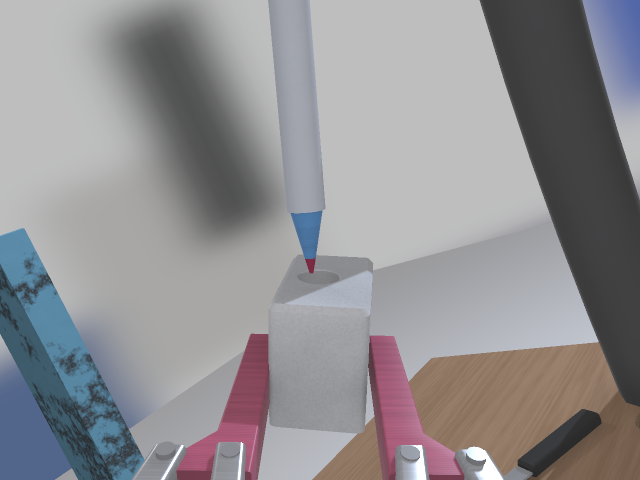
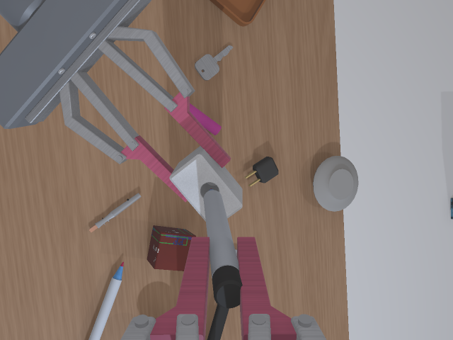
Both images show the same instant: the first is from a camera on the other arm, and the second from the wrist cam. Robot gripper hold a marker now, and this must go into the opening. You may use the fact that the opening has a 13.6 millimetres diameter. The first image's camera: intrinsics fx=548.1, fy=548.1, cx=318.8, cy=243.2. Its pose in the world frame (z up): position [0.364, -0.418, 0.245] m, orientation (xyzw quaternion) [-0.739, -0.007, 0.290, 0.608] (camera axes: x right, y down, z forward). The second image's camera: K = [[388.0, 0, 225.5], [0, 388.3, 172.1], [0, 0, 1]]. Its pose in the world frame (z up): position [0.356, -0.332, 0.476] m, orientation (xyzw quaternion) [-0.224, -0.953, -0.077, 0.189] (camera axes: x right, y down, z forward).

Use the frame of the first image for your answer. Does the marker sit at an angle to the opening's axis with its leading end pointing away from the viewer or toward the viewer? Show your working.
If it were straight, the marker would be seen about 70° from end-on
It's seen about 76° from end-on
Its rear end leans 76 - 70 = 6° away from the viewer, so its leading end points toward the viewer
=> toward
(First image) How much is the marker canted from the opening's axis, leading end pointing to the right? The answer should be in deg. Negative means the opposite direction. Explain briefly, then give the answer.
Leading end at (311, 273)
50 mm back along its center line: (298, 115)
If it were straight, that would be at (313, 115)
The difference has a component of 15.8 px to the left
At about 3.31 px/mm, that's 15.8 / 3.31 = 4.8 mm
Its rear end leans asin(4.8 / 50) = 6° that way, so its leading end points to the right
=> 6
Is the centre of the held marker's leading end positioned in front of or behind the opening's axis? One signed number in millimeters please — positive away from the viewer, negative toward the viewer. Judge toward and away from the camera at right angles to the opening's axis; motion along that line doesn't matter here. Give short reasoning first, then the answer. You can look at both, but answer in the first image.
The first image: leading end at (311, 273), opening at (319, 276)
The second image: leading end at (211, 189), opening at (209, 191)
Let g be the gap along the axis, d the offset away from the first image's camera, and s the offset to the right in the first image
s ≈ -2.4 mm
In the first image it looks 1.0 mm out along the axis: 0.94 g + 0.34 d = 1.0
In the second image it looks 0.6 mm across the axis (right is positive): 0.86 d - 0.51 s = 0.6
Solving: g = 1.3 mm, d = -0.7 mm
=> -0.7
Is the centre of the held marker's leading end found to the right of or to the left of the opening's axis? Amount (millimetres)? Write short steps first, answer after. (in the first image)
Leading end at (311, 273), opening at (319, 276)
Gap along the axis ≈ 1.4 mm
Pushed straight in, it lands at (311, 277)
Its miss has a component of 7.5 px to the left
Scale that way ≈ 3.07 px/mm
Offset = 7.5 / 3.07 = 2.4 mm
=> 2.4 mm left
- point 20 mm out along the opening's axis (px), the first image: (320, 216)
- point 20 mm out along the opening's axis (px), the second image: (207, 201)
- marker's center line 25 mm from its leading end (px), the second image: (213, 201)
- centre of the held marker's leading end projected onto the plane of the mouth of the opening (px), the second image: (211, 188)
